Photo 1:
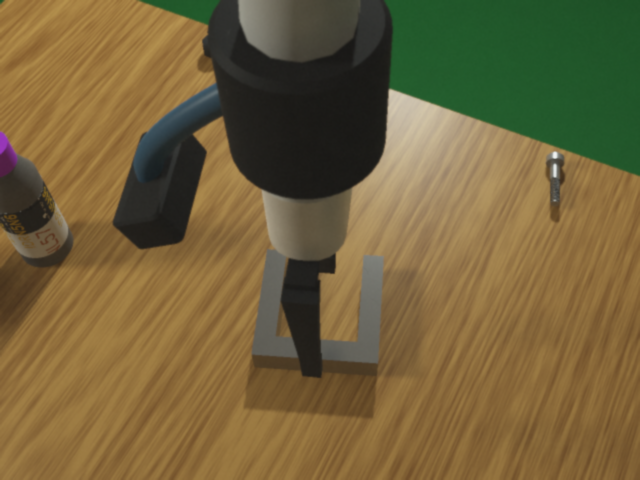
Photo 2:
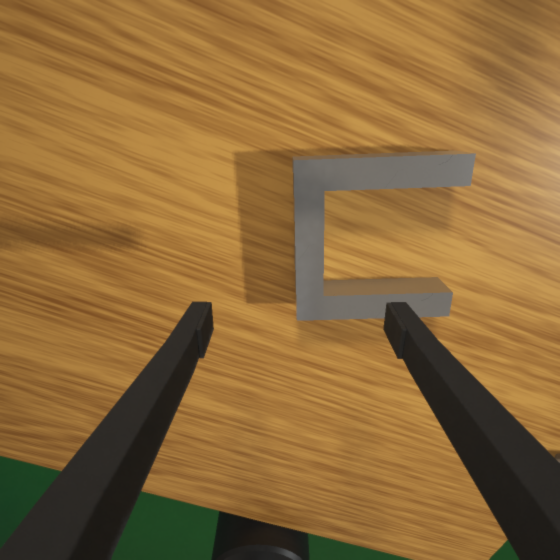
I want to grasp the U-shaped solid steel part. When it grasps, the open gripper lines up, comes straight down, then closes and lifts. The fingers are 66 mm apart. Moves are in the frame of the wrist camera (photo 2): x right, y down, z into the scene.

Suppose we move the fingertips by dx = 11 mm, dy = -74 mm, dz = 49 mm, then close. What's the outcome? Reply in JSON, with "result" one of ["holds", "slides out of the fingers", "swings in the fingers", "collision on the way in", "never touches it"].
{"result": "collision on the way in"}

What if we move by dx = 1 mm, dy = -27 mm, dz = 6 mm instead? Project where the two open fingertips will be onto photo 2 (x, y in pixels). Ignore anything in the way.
(217, 247) and (382, 247)

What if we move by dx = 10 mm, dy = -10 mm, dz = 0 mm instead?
(239, 289) and (411, 289)

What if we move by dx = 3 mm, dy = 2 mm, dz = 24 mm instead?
(230, 314) and (376, 315)

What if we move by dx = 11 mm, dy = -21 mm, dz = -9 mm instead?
(238, 259) and (421, 259)
